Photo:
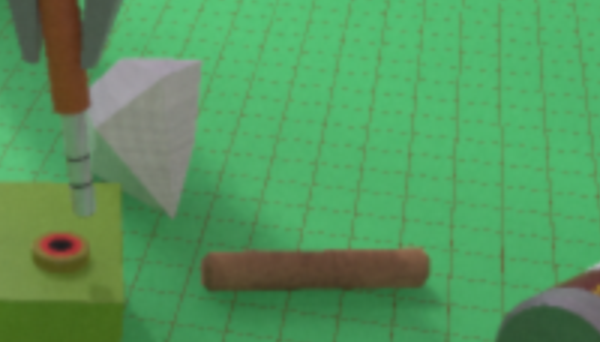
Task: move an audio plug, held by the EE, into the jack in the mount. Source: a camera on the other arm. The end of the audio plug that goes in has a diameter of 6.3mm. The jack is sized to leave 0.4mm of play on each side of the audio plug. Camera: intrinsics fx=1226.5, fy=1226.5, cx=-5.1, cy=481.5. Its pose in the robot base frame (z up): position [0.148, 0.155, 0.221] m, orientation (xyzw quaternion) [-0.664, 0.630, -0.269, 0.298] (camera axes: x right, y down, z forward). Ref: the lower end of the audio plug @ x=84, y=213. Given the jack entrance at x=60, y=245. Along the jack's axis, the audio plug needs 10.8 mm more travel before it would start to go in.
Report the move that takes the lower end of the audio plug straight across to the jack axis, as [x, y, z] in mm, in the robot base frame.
[1.4, 6.2, 0.0]

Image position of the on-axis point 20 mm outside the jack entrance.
x=62, y=179

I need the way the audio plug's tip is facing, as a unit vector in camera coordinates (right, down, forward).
[0.16, 0.76, 0.63]

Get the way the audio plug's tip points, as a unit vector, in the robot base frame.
[-0.04, -0.14, -0.99]

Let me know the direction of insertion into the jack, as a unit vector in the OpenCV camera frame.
[0.02, 0.74, 0.68]

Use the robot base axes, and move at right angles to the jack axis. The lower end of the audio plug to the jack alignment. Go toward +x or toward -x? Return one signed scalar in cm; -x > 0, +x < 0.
-0.14

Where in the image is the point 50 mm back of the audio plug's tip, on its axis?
x=62, y=28

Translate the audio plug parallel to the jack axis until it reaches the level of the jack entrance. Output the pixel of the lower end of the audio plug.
x=83, y=248

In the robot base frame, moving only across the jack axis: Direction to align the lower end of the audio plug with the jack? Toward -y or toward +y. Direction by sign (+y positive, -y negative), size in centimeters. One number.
0.62

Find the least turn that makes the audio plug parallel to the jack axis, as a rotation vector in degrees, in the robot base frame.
[8, -2, 0]
